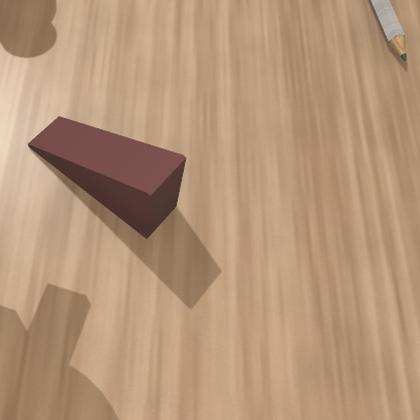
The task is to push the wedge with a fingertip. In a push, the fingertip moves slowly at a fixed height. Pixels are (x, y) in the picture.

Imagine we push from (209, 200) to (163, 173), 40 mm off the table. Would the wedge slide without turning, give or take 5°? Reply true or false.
true
